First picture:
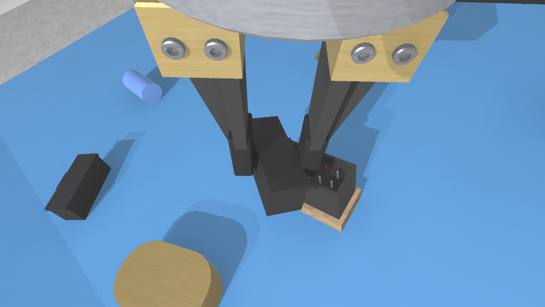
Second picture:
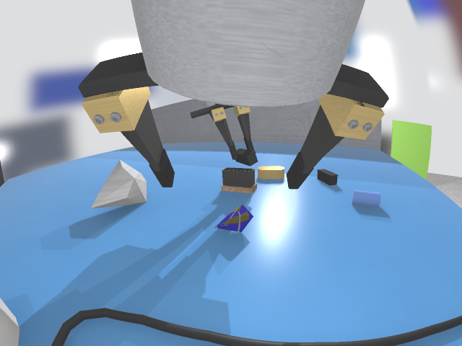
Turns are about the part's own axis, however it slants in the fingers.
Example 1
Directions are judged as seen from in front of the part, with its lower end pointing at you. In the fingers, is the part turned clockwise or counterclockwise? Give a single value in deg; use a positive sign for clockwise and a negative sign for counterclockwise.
16
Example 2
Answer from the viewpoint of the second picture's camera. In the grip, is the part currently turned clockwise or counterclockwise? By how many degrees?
counterclockwise, 16°
